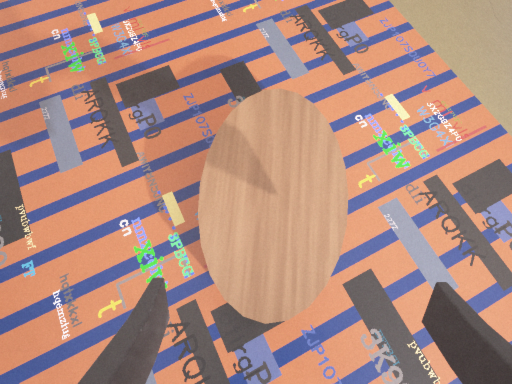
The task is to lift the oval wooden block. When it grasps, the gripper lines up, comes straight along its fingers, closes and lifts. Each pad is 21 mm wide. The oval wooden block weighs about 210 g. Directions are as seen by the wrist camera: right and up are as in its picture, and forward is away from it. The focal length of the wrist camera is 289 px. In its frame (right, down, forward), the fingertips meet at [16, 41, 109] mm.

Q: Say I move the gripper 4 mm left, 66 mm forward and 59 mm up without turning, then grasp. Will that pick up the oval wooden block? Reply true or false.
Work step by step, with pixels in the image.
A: Open fingertips: [193, 160] and [356, 164]
Their height above the table: 38 mm
Way in: clear.
The fingers overlap it by 5 mm from their tips.
Width at the pads: 88 mm
Once gripped, the pads press on it about 5° from head-on.
Weight: about 210 g
Center of mass: [272, 198]
The pads can hold that.
Answer: true
